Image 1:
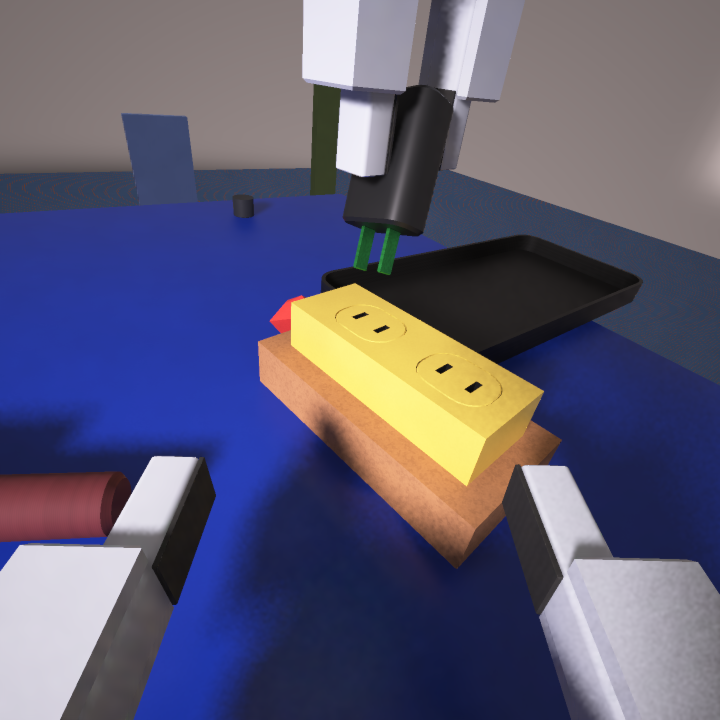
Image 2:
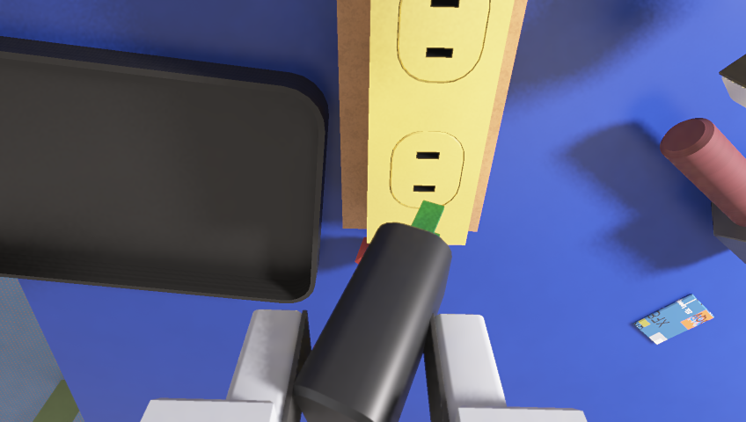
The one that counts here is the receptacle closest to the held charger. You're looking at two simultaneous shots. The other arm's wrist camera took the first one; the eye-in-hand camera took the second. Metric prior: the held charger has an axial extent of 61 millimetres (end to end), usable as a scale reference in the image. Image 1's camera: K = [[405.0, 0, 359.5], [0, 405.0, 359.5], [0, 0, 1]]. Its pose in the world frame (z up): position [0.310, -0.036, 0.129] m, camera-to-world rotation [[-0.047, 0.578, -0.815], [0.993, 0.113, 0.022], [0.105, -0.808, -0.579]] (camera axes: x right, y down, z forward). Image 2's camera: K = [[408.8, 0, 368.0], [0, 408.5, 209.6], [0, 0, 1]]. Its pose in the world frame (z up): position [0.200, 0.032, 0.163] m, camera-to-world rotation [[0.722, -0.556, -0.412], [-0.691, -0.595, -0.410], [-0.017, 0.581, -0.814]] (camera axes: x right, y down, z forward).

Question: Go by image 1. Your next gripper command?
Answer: Tilt the held charger's tail end 5.4° left and 26.1° towards the camera, pivoting on its tip. Shift the held charger 2.4 mm right and 2.1 mm towards the camera. Then push it straight in.
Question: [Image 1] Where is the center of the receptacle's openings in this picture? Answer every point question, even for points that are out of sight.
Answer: [370, 322]
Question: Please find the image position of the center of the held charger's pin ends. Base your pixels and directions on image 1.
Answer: [371, 271]
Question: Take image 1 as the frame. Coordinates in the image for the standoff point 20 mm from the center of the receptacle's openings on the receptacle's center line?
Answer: [377, 277]
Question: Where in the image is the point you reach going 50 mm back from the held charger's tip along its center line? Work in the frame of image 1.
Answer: [402, 135]
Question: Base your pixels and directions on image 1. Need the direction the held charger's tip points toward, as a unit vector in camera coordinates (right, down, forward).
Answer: [-0.22, 0.96, 0.16]
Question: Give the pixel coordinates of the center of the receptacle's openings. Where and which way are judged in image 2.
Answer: [426, 172]
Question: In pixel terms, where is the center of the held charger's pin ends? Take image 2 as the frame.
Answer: [432, 218]
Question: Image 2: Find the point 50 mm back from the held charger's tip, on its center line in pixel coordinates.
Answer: [361, 378]
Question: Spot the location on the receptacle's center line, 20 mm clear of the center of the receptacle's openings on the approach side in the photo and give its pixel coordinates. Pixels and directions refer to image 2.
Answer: [432, 207]
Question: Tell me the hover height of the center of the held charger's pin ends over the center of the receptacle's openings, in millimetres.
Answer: 21.1 mm
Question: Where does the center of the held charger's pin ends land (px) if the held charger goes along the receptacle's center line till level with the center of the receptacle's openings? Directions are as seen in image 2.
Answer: [425, 180]
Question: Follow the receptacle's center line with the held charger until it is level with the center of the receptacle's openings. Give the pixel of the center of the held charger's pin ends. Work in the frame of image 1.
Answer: [365, 318]
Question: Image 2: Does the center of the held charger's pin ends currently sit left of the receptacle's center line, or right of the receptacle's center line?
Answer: Left
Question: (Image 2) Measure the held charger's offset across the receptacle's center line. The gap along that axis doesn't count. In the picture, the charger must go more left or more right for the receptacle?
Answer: More right
